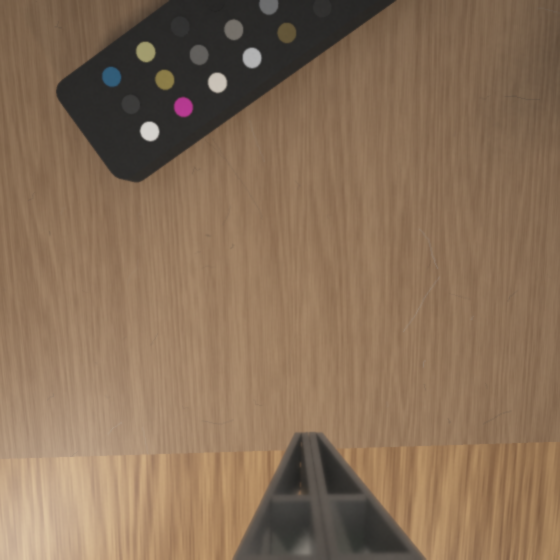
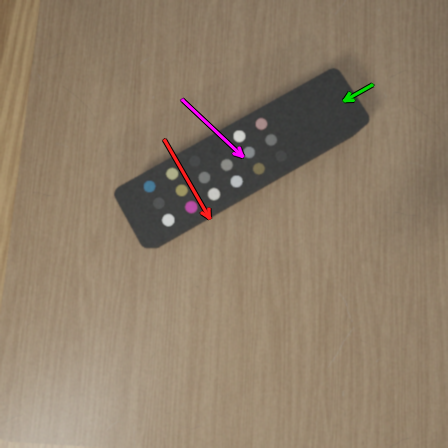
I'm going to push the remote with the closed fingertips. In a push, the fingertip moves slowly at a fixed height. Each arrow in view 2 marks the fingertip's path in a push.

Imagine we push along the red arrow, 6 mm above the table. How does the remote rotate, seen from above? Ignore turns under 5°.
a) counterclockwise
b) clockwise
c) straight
a
